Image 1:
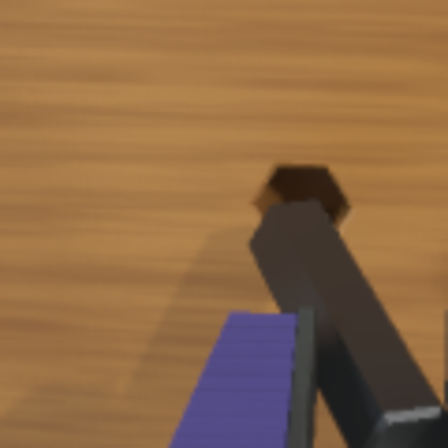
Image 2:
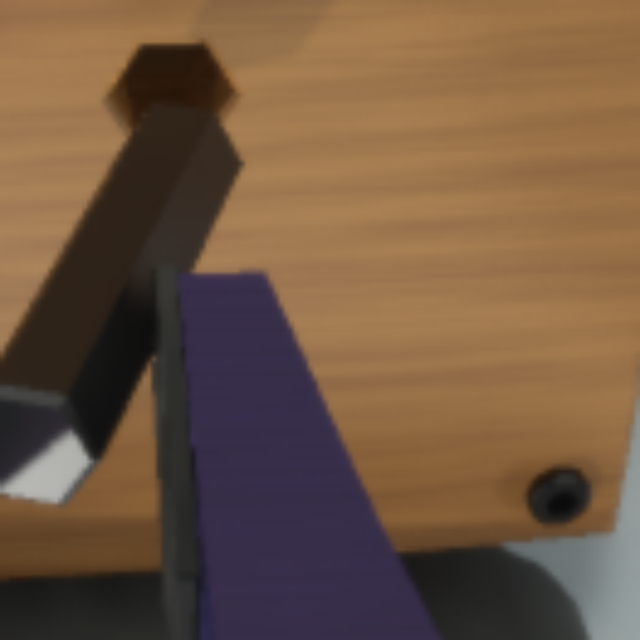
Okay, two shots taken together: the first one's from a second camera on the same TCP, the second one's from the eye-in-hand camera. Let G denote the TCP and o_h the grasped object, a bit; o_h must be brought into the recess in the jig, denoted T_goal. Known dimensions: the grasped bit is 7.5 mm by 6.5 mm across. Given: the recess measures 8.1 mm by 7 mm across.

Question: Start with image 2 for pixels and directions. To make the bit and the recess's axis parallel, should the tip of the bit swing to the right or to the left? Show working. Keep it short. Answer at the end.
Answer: Tip at x=184, y=151
30 mm back along its center line: x=42, y=418
If it were straight, that would be at x=264, y=465
The difference has a component of 202.8 px to the left
At about 20.17 px/mm, that's 202.8 / 20.17 = 10.1 mm
Its tail end leans asin(10.1 / 30) = 20° that way, so its tip points to the right
Answer: Left
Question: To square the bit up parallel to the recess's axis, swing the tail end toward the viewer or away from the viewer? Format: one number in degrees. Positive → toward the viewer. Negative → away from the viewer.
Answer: -10
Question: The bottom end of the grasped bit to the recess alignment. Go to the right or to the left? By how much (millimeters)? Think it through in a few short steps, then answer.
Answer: Tip at x=184, y=151, recess at x=172, y=96
Gap along the axis ≈ 6.6 mm
Pushed straight in, it lands at x=169, y=97
Its miss has a component of 2.5 px to the left
Scale that way ≈ 16.0 px/mm
Offset = 2.5 / 16.0 = 0.2 mm
Answer: Right, 0.2 mm
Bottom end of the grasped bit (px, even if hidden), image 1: x=292, y=237
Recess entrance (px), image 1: x=302, y=208
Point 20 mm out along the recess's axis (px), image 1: x=265, y=307
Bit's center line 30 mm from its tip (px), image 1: x=400, y=433
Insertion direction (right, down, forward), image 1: [0.09, -0.31, 0.95]
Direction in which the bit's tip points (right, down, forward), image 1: [-0.27, -0.36, 0.89]
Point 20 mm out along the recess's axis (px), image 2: x=219, y=276
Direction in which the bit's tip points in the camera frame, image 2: [0.27, -0.39, 0.88]
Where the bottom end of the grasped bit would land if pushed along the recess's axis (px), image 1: x=303, y=207
